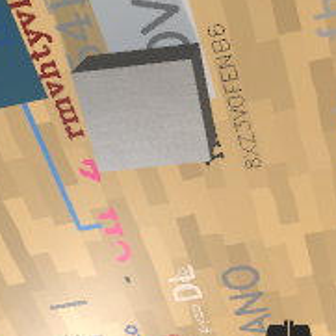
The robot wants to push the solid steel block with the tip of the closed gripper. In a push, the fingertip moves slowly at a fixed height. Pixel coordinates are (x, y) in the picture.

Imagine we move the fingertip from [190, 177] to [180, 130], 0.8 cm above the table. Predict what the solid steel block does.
It slides, and turns counterclockwise by about 10° (seen from above).
